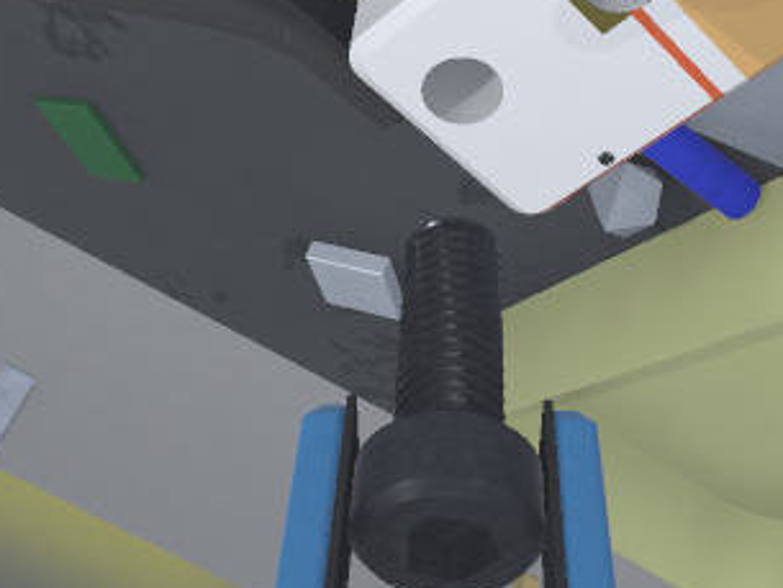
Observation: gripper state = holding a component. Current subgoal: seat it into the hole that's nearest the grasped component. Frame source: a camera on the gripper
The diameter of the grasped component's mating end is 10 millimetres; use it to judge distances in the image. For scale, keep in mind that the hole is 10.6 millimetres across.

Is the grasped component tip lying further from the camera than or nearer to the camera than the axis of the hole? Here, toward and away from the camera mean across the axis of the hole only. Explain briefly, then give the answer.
Tip at [453, 249], hole at [462, 91]
Gap along the axis ≈ 29.9 mm
Pushed straight in, it lands at [457, 83]
Its miss has a component of 7.7 px nearer to the camera
Scale that way ≈ 6.41 px/mm
Offset = 7.7 / 6.41 = 1.2 mm
Final answer: nearer
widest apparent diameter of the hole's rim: 82 px
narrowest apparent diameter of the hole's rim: 67 px
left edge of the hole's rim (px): [421, 90]
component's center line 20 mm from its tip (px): [449, 410]
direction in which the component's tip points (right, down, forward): [0.02, -0.53, 0.85]
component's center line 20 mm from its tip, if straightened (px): [449, 410]
